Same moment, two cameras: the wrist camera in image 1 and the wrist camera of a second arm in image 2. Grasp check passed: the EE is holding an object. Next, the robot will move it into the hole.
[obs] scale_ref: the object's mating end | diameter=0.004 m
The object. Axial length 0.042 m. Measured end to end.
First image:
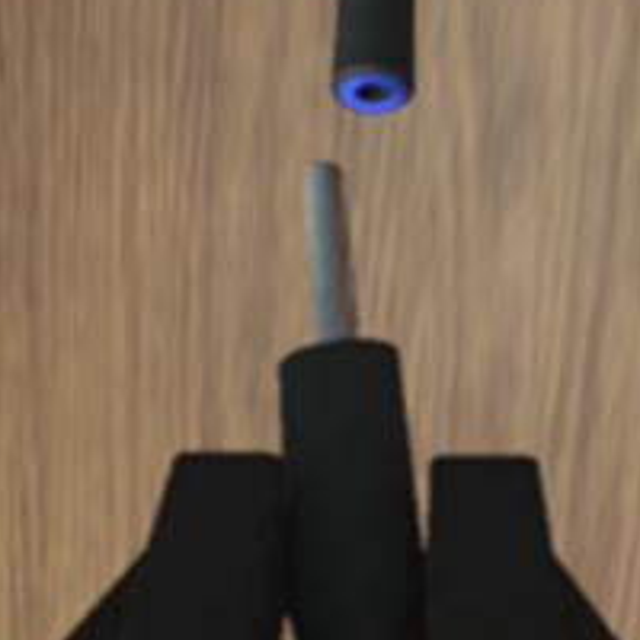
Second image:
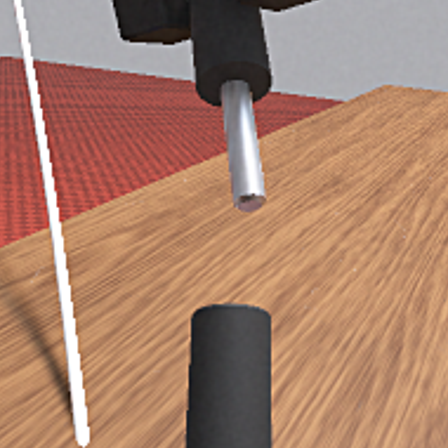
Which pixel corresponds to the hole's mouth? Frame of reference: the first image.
[372, 93]
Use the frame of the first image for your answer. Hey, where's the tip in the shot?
[323, 168]
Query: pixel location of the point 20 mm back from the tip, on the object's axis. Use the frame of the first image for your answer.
[341, 385]
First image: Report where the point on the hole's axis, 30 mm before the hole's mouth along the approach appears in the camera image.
[361, 387]
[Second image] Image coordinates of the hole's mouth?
[231, 313]
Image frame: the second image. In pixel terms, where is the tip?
[250, 206]
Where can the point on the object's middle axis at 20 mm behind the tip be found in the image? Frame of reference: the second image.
[232, 73]
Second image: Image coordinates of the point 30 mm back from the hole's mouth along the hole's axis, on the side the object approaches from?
[235, 95]
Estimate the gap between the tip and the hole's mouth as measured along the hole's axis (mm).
11.2
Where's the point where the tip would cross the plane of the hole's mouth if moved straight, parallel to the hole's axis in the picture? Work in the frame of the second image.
[249, 300]
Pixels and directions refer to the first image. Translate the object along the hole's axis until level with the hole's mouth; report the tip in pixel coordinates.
[330, 72]
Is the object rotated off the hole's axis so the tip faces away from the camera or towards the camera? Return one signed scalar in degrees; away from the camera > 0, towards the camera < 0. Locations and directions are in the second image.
-3.9
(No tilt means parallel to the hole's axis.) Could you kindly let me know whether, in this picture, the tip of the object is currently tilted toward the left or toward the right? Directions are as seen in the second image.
The tip is tilted toward the right.
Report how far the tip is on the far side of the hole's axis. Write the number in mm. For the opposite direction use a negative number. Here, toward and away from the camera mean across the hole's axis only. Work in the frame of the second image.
-5.4
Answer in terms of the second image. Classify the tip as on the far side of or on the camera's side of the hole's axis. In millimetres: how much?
5.4 mm to the camera's side
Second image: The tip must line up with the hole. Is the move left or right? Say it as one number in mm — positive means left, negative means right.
2.0
